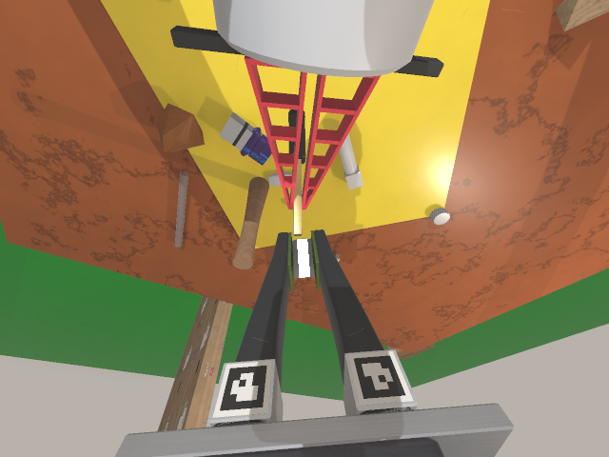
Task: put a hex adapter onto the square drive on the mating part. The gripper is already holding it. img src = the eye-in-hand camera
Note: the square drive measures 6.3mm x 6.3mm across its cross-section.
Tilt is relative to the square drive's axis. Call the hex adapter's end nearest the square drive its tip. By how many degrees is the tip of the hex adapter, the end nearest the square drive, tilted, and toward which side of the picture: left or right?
3.2° to the left
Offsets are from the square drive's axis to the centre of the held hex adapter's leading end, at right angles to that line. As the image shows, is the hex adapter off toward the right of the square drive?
Yes
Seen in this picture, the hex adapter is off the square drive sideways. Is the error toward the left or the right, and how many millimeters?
Toward the right, 3 mm
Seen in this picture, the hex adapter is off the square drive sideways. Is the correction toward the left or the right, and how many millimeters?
Toward the left, 3 mm
